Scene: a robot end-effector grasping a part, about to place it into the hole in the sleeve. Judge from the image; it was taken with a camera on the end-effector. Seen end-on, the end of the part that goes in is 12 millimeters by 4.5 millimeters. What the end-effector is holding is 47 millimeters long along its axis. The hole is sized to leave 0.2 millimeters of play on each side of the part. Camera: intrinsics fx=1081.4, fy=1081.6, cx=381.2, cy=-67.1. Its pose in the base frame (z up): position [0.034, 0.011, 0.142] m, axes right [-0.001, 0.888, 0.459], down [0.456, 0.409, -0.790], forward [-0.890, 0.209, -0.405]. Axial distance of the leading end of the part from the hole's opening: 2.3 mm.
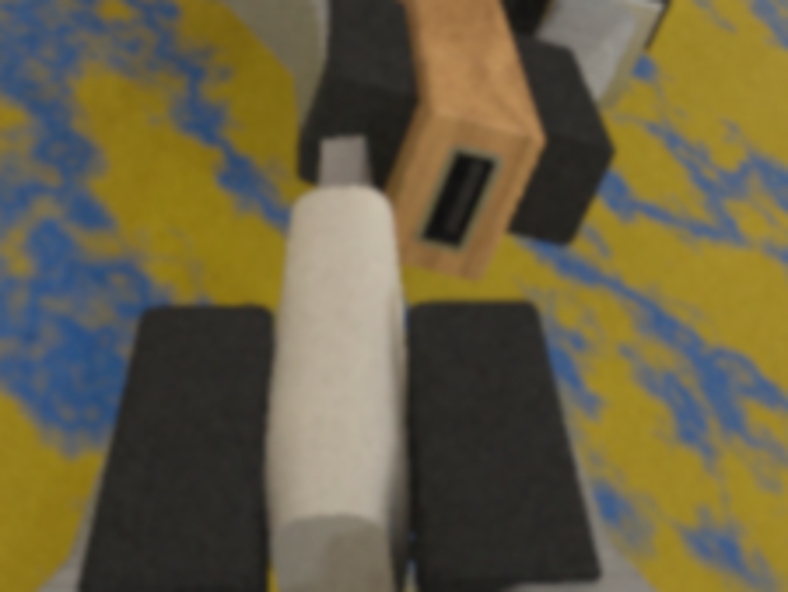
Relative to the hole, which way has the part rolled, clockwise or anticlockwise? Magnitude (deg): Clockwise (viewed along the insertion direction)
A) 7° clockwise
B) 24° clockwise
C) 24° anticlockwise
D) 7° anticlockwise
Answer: C
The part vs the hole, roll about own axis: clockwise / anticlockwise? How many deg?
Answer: 24° anticlockwise
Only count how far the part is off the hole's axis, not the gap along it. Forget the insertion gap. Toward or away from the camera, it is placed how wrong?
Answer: Too much toward the camera
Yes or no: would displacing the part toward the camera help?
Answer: No
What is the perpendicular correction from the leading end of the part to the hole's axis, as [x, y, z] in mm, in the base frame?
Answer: [-0.2, 12.4, 2.0]
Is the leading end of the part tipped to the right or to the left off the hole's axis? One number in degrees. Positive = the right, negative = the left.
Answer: +2
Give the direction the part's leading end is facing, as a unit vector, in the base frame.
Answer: [-0.99, 0.04, -0.10]
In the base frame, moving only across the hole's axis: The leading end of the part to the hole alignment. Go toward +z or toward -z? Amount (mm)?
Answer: 2.0 mm +z
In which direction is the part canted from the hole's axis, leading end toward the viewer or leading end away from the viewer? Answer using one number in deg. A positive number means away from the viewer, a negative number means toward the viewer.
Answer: +1
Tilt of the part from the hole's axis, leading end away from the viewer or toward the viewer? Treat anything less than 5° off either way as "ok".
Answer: ok
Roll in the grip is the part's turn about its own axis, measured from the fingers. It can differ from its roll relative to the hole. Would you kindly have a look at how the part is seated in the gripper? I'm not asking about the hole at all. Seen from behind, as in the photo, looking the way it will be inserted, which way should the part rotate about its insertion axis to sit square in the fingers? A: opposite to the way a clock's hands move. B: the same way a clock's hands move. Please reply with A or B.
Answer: B
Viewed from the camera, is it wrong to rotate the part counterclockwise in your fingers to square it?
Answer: Yes
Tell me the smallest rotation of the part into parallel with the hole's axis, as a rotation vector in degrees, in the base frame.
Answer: [0, 0, 2]
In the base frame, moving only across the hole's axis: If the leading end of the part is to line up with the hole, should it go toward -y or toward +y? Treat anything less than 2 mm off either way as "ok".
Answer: +y
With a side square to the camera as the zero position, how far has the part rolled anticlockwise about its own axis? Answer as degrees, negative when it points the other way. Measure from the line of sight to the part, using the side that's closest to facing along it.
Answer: +8
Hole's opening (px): (458, 200)
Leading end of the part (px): (350, 185)
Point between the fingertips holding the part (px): (340, 371)
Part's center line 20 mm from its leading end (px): (345, 314)
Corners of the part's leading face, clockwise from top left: (322, 139), (365, 135), (376, 230), (335, 233)
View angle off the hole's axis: 37°
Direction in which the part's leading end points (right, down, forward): [-0.01, -0.36, 0.93]
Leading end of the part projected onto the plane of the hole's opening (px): (349, 173)
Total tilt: 2°
